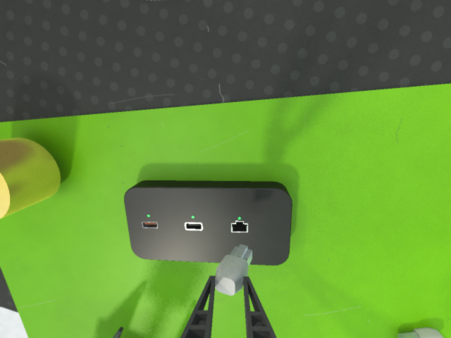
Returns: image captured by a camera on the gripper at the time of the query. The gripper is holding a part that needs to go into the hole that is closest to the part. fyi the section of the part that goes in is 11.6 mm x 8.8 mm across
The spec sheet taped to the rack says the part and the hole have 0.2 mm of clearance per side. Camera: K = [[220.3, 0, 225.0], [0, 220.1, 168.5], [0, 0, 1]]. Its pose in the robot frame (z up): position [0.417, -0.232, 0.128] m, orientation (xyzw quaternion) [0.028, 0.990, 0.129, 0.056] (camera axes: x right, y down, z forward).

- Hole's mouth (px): (239, 227)
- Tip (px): (243, 252)
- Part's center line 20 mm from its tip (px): (233, 271)
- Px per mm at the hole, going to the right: 1.3
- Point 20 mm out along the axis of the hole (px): (238, 242)
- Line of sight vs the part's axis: 37°
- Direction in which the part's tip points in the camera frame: [0.38, -0.20, 0.90]
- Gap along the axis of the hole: 30.8 mm
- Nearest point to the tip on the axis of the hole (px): (237, 251)
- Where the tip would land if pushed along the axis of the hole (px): (244, 228)
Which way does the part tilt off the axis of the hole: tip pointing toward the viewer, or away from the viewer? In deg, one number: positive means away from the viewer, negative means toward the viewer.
+2
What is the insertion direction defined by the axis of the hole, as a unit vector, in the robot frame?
[0.00, 0.00, -1.00]
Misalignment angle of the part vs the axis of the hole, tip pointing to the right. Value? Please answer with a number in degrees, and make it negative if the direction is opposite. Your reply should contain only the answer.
+17
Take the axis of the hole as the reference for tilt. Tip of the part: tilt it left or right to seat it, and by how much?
Left by 17°
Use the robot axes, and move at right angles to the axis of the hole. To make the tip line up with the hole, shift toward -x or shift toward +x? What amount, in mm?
4.0 mm +x
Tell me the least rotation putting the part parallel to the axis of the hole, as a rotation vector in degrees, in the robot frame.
[-4, -16, 0]
